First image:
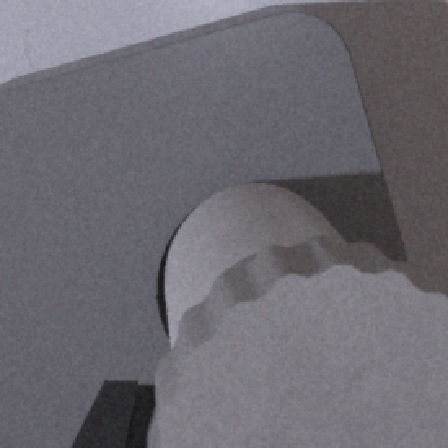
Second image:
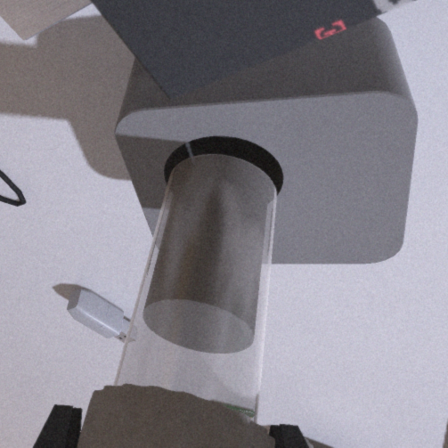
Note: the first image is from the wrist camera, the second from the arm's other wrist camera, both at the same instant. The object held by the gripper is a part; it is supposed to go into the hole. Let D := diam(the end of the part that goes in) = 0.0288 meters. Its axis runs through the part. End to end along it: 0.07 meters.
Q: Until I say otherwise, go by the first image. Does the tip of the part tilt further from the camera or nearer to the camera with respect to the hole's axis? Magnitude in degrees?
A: 2° further
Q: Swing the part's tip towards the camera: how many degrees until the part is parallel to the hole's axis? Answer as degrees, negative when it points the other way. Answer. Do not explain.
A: 2
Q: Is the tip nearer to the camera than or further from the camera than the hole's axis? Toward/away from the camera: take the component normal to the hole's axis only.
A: nearer
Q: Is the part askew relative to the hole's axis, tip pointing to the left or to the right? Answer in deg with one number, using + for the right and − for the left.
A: -5
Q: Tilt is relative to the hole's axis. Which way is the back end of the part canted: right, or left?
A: It's canted right.
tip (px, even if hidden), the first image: (252, 274)
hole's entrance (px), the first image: (253, 286)
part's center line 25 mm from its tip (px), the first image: (274, 321)
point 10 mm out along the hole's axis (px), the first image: (256, 306)
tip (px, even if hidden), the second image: (222, 187)
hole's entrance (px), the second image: (222, 178)
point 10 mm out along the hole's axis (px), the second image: (220, 208)
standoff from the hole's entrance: 1.4 mm
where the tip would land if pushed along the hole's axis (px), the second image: (222, 183)
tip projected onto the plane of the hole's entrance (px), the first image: (252, 271)
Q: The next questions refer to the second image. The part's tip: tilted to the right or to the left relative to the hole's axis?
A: right
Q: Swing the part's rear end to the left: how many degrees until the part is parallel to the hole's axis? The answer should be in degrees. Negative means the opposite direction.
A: -5
